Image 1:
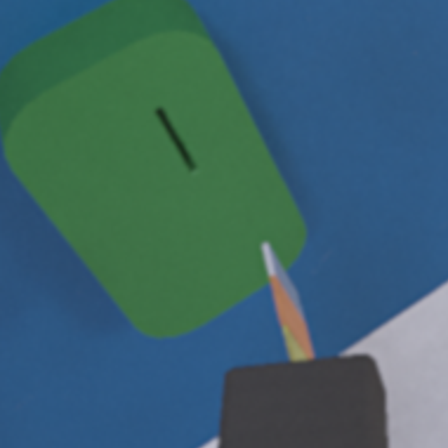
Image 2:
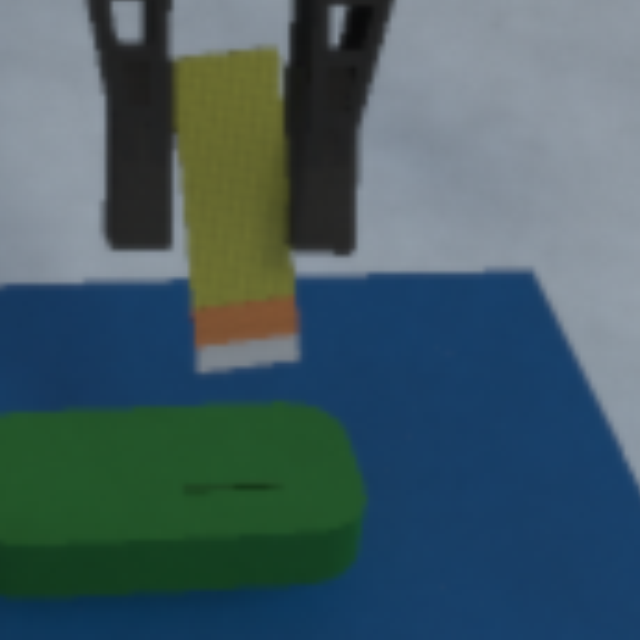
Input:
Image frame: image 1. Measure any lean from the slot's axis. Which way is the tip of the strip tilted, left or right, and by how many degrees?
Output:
Right, 12 degrees

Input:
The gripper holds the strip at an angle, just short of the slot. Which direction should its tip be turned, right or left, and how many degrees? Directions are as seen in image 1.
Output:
Left, 12 degrees

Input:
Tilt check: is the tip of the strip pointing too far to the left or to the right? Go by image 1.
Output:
right

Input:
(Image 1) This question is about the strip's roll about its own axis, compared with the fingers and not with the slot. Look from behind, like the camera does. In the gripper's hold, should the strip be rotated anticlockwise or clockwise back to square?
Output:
It should be rotated clockwise by 3 degrees.

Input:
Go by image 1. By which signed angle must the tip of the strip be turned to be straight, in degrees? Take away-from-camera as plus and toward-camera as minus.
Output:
+7°

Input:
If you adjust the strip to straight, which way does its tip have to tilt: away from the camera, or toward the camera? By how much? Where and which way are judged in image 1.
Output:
Away from the camera, 7 degrees

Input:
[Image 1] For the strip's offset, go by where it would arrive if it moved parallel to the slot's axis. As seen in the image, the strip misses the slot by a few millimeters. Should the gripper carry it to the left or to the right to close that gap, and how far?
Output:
To the left, 5.2 mm
